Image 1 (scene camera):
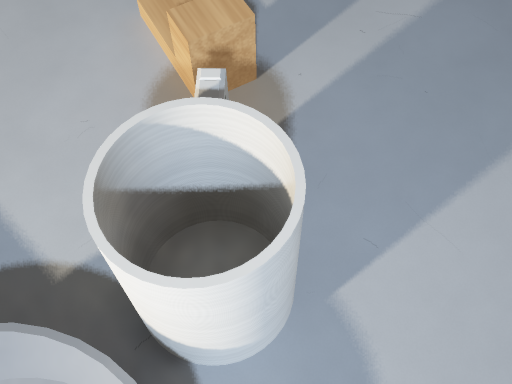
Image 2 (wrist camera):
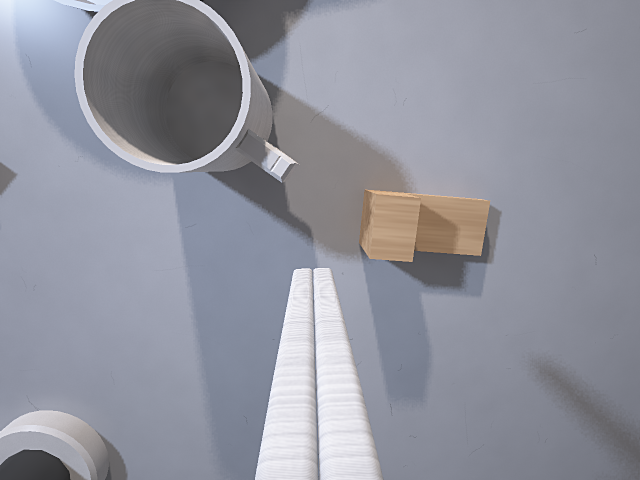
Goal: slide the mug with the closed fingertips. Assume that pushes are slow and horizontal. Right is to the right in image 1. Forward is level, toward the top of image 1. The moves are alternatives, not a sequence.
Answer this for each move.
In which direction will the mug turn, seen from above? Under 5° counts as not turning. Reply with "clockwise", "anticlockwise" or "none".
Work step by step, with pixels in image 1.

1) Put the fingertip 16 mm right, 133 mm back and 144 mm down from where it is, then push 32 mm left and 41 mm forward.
Center of mass: [210, 237]
Path: [299, 364] to [227, 276]
Looking along the push, its line passes 1 mm right of the center of mass.
That leaves almost no lever to turn it.
Answer: none

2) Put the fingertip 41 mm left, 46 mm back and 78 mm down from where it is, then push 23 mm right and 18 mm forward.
Center of mass: [210, 237]
Path: [159, 108] to [218, 73]
Looking along the push, its line passes 43 mm left of the center of mass.
Pushing on the left turns it clockwise.
Answer: clockwise
